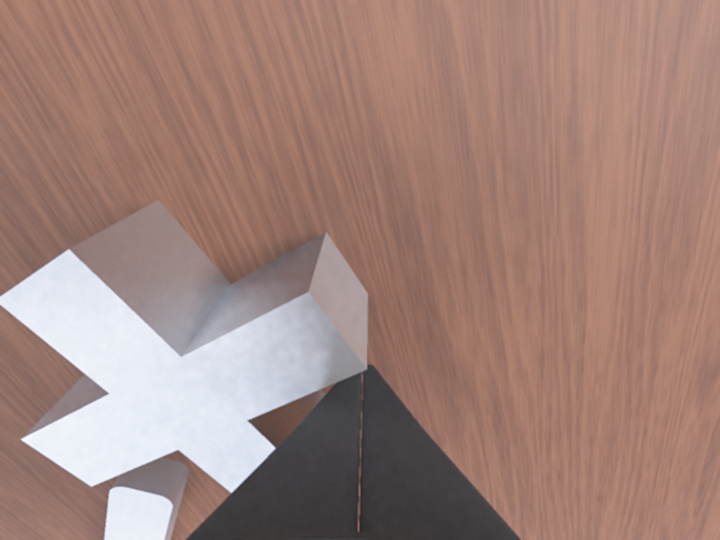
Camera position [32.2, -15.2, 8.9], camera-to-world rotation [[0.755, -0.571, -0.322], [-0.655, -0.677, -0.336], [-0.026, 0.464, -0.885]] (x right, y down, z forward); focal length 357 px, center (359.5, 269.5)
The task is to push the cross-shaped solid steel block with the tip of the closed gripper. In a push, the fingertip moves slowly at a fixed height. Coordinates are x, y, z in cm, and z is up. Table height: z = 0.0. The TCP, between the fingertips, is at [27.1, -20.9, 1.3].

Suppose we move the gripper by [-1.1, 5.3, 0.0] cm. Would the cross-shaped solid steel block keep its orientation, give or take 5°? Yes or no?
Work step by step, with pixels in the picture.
The push goes from [362, 383] to [190, 283].
In the picture, it goes mostly left.
The center of mass is at [206, 361]. Projected to the push's height, it's at [209, 355].
The push's line passes above the center of mass.
Pushing left, above the center of mass, turns it counterclockwise.
Answer: No

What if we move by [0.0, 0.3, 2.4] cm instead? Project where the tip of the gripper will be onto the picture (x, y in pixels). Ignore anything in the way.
[352, 455]

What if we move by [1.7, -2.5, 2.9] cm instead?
[489, 506]

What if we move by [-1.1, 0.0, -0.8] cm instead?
[336, 381]

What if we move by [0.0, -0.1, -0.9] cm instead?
[364, 363]
